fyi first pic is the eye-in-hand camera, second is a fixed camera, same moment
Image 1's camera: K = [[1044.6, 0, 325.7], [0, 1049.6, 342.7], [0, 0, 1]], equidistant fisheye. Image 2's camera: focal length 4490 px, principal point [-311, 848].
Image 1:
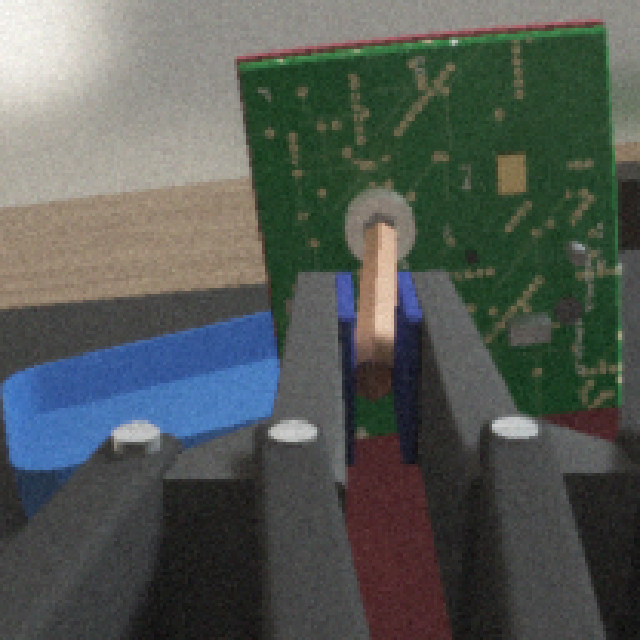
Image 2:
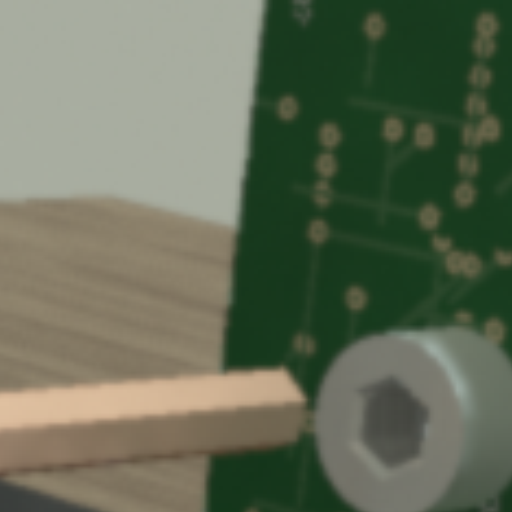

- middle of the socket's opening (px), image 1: [380, 231]
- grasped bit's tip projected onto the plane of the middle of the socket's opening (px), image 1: [376, 220]
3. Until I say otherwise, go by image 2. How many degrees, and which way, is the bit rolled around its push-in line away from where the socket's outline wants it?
6° clockwise.
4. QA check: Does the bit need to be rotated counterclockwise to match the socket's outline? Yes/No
Yes
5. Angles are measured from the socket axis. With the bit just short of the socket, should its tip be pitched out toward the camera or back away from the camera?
Back away from the camera
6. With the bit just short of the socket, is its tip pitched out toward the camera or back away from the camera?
Out toward the camera
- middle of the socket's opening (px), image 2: [388, 427]
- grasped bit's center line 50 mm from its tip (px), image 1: [376, 319]
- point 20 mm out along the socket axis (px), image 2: [244, 447]
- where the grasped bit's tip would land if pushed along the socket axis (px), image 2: [386, 395]
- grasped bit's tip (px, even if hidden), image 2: [279, 409]
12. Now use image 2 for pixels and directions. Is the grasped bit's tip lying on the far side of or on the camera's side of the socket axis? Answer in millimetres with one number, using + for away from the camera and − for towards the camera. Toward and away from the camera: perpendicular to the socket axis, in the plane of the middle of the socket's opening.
-0.2
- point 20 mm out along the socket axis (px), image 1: [386, 256]
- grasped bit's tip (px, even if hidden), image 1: [380, 237]
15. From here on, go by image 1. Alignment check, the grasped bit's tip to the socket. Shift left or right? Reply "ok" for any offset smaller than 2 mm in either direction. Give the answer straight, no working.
ok
